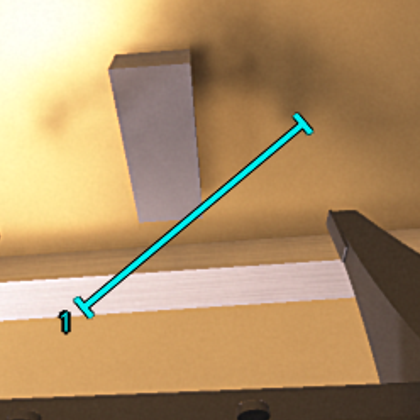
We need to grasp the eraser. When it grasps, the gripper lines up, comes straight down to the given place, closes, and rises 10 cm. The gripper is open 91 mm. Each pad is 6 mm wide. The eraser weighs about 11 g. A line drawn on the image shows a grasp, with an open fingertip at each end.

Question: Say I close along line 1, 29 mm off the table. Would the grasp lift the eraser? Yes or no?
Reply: No
